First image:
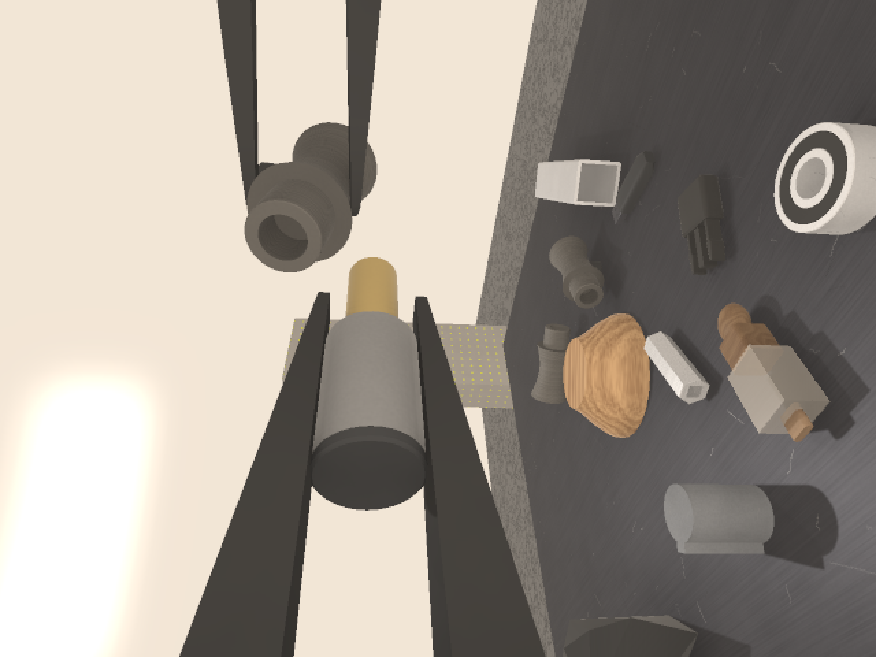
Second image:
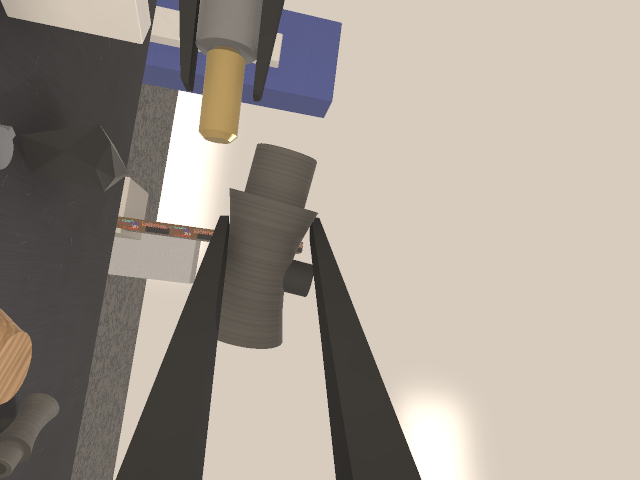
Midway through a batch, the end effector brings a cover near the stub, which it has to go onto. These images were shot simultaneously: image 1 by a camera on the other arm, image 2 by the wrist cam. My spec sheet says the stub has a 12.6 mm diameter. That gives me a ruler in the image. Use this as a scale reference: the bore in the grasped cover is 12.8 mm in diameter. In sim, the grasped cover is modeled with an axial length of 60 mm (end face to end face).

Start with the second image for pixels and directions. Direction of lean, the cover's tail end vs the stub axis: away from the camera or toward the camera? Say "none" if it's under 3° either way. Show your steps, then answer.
If it were straight, the cover would be seen about 78° from end-on
It's seen about 83° from end-on
Its tail end leans 83 - 78 = 5° away from the camera, so its leading end points toward the camera
Final answer: away
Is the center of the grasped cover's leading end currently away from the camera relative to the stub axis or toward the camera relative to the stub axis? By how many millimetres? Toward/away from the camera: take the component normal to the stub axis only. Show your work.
The second image: leading end at (287, 153), stub at (217, 140)
The first image: leading end at (282, 238), stub at (373, 273)
Let g be the gap along the axis, d the offset away from the second image's camera, and s the offset to the right in the second image
s ≈ 22.8 mm
In the second image it looks 0.3 mm out along the axis: 0.98 g + 0.21 d - 0.02 s = 0.3
In the first image it looks 8.3 mm out along the axis: 0.54 g - 0.84 d - 0.02 s = 8.3
Solving: g = 2.6 mm, d = -8.7 mm
Final answer: toward, 8.7 mm
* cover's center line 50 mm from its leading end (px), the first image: (327, 175)
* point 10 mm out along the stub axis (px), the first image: (373, 253)
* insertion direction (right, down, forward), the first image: [0.08, 0.62, -0.78]
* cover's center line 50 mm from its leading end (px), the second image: (247, 301)
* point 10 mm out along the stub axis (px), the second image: (214, 170)
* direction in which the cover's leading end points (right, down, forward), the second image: [0.27, -0.96, -0.05]
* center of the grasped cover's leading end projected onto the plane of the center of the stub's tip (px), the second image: (288, 145)
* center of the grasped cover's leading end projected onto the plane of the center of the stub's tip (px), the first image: (281, 243)
